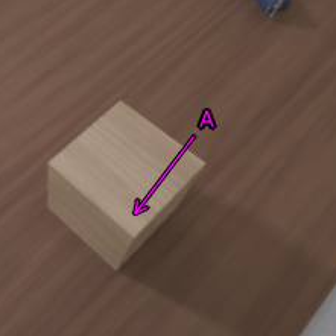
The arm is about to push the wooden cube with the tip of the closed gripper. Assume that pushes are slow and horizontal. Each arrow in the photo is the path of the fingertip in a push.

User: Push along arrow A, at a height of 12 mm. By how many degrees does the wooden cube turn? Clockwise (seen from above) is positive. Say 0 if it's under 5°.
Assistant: 27
